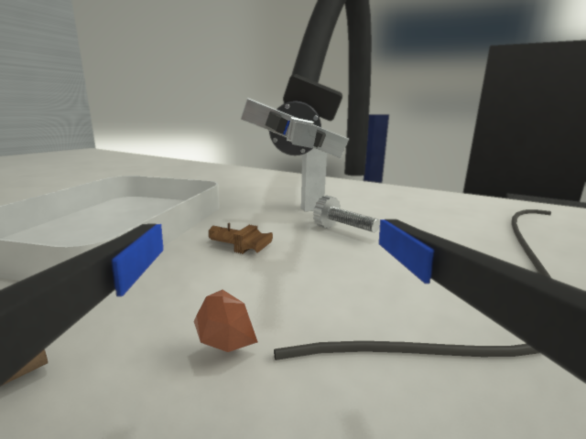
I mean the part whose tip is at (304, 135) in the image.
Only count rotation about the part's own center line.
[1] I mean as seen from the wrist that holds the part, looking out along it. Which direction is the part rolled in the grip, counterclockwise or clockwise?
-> clockwise
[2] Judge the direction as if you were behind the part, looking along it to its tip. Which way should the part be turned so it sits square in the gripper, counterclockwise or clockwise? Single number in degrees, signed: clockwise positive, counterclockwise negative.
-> -10
